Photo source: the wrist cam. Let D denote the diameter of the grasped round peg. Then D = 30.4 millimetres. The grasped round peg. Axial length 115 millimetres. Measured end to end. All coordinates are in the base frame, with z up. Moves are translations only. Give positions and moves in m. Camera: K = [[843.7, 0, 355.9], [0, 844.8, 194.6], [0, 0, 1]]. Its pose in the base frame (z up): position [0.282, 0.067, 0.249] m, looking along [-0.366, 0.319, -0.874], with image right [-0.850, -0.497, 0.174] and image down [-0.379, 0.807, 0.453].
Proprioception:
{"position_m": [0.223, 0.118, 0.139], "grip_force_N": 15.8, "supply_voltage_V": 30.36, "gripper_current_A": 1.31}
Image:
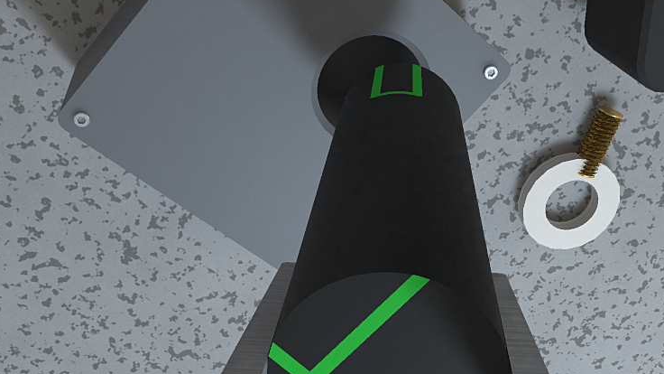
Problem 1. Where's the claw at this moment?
[0.223, 0.118, 0.139]

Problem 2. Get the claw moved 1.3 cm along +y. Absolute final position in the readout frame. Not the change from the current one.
[0.223, 0.131, 0.139]

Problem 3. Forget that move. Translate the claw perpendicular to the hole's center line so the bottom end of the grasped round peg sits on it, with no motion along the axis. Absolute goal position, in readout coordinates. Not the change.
[0.223, 0.120, 0.139]
